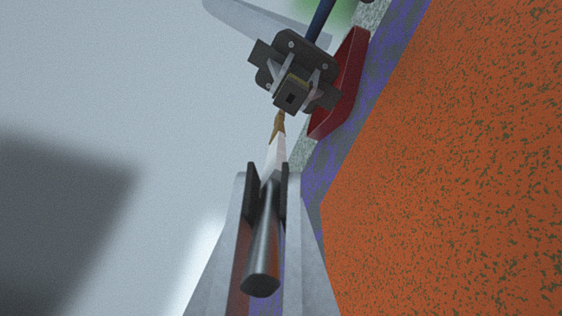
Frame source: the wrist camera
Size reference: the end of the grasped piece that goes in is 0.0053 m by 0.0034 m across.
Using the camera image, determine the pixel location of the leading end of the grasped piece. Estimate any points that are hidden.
[280, 114]
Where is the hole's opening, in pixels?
[290, 98]
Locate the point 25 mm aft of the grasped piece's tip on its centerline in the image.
[277, 135]
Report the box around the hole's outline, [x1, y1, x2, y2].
[285, 92, 295, 104]
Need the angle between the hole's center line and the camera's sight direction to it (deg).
16 deg
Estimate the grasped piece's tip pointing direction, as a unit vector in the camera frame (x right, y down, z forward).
[0.04, -0.54, 0.84]
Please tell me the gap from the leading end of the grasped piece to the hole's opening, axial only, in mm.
29 mm
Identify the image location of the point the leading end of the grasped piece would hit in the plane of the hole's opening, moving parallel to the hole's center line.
[285, 98]
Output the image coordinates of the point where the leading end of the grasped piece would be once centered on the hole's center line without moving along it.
[286, 113]
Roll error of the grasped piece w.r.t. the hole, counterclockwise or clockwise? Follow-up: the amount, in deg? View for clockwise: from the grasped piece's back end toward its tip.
Unclear from this view: probably between 17 deg clockwise and 12 deg counterclockwise. A closer look or another angle would help.
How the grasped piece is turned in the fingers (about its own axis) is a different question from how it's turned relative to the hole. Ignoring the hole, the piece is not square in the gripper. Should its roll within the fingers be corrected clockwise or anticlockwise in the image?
Anticlockwise
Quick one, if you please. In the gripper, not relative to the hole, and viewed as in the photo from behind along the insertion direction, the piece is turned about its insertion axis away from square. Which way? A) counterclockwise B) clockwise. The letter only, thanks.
B
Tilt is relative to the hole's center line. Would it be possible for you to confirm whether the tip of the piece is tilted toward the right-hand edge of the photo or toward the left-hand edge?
It is tilted toward the left-hand edge.
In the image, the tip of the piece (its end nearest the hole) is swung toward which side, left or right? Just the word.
left
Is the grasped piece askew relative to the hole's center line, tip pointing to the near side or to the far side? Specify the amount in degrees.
Near side, 2 deg
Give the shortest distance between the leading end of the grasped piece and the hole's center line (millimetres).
3 mm
